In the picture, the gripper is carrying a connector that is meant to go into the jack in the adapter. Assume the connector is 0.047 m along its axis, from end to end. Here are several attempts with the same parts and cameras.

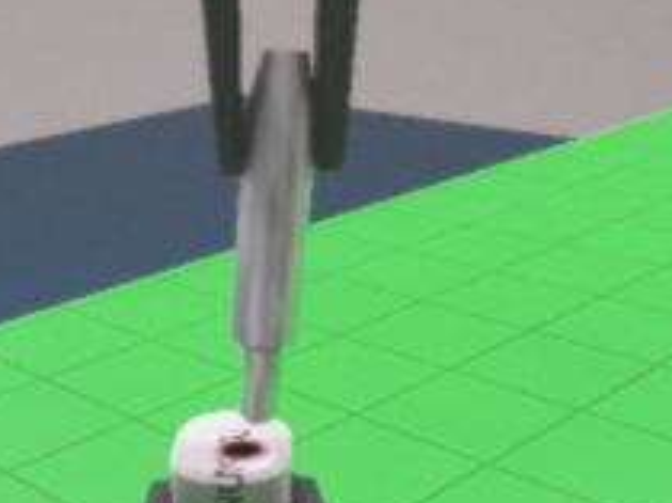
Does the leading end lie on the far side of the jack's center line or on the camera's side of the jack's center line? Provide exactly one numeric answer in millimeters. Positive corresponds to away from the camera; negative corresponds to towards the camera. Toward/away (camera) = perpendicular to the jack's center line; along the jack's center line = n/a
+3.0

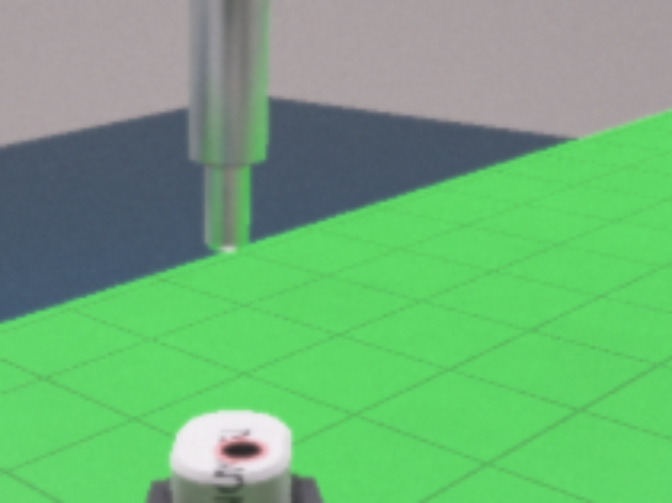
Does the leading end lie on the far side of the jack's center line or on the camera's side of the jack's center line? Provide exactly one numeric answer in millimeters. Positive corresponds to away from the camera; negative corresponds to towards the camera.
-0.3
